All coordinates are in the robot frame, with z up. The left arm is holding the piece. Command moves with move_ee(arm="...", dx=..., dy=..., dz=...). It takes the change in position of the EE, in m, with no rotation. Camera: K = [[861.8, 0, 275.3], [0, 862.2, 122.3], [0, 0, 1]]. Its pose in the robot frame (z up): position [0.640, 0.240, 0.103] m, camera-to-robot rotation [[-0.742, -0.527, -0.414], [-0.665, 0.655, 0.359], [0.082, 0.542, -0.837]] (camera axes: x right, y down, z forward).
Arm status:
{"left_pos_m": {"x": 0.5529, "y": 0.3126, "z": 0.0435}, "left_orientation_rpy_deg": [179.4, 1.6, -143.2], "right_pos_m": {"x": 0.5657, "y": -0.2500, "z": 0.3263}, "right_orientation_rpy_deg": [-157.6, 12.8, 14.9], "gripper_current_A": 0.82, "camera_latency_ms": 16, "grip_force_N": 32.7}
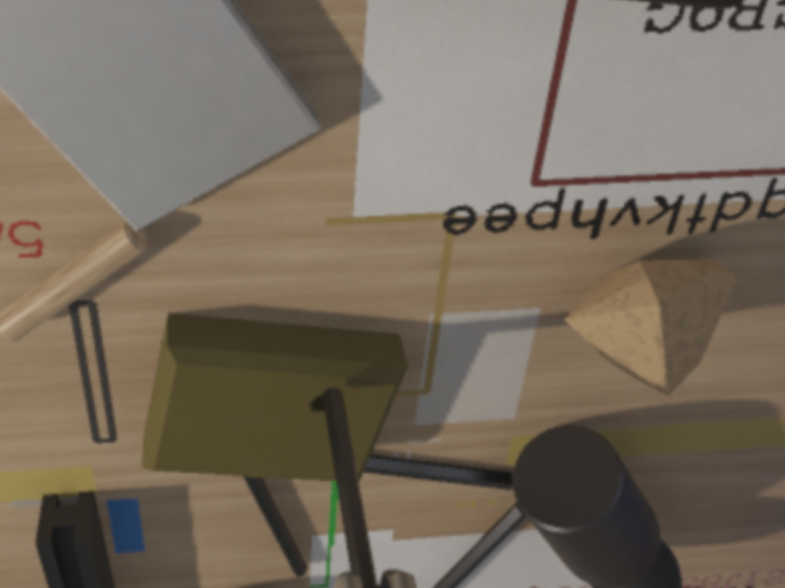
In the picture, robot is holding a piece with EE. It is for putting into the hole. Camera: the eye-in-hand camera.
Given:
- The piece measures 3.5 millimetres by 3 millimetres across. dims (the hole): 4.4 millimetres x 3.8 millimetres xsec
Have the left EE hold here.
move_ee(arm="left", dx=0.0000, dy=0.0000, dz=0.0000)
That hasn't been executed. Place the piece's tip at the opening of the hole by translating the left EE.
move_ee(arm="left", dx=-0.0027, dy=0.0046, dz=-0.0020)
